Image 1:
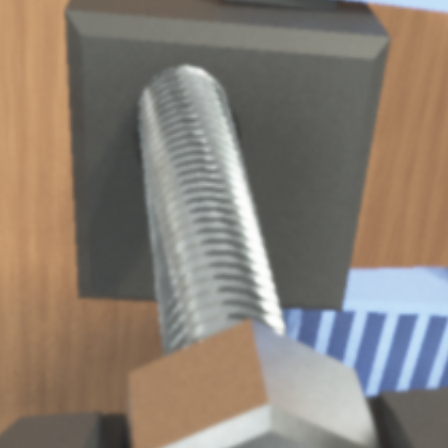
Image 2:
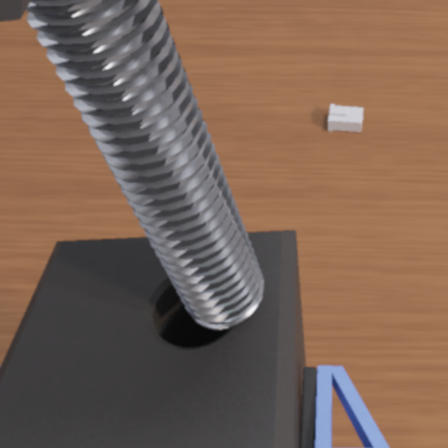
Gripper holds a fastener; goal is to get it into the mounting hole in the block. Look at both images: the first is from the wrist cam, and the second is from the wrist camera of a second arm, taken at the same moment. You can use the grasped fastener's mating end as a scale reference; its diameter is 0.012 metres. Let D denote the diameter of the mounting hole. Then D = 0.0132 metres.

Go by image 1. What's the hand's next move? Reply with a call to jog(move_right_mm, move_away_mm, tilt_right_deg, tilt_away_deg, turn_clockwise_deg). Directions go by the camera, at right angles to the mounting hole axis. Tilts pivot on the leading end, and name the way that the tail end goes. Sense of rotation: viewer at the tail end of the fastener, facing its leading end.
jog(0.7, 4.6, -5, -7, 0)
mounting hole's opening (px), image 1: (187, 140)
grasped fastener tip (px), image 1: (182, 108)
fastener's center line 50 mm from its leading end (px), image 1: (226, 348)
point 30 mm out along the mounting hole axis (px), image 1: (185, 235)
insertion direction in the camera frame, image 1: [-0.06, -0.63, 0.77]
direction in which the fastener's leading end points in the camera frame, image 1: [-0.14, -0.72, 0.68]
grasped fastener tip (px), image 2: (226, 294)
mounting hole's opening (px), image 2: (196, 304)
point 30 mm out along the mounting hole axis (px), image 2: (160, 150)
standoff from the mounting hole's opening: 1.0 mm
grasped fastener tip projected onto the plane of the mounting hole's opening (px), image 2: (227, 298)
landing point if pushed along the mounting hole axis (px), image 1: (182, 106)
